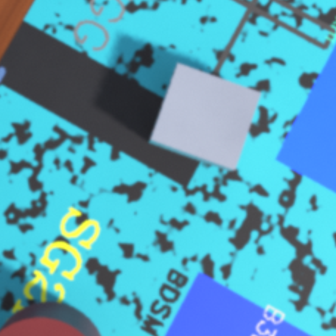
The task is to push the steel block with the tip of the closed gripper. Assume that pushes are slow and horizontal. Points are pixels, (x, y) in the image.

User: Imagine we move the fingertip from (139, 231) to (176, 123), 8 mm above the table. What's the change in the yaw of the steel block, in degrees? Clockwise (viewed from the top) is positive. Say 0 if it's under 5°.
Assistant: 27
